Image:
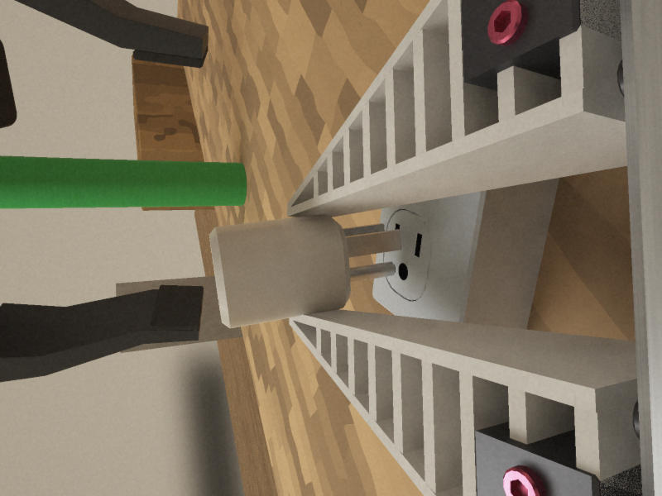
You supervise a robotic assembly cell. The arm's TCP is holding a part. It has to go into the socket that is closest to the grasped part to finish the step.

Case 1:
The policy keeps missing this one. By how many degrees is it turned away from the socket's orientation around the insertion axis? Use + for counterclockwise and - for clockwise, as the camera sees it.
5°

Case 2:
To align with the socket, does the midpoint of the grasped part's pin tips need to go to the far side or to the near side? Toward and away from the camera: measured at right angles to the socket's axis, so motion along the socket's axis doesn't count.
near side

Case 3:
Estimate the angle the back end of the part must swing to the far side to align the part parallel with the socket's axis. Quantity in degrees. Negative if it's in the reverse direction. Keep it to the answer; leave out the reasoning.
-9

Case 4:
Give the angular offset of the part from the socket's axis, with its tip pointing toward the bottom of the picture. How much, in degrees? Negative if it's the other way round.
-4

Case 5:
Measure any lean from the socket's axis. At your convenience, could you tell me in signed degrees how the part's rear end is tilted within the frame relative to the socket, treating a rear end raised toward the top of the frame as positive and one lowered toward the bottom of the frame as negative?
-4°
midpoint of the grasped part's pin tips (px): (392, 251)
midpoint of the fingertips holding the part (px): (308, 263)
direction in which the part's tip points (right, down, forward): [0.96, -0.14, 0.24]
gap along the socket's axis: 3.4 mm
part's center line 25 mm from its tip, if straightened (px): (322, 255)
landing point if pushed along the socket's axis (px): (401, 250)
